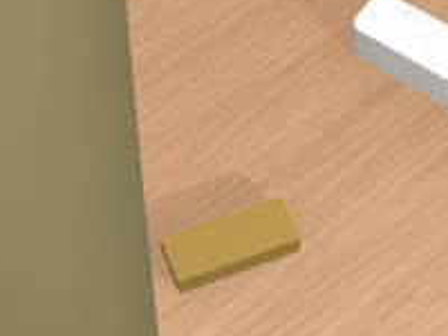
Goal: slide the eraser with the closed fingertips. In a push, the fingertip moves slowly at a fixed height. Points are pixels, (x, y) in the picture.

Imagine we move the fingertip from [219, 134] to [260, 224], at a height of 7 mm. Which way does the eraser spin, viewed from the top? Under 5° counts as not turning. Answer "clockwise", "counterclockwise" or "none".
clockwise

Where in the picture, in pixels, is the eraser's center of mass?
[230, 244]

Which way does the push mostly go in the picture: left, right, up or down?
down
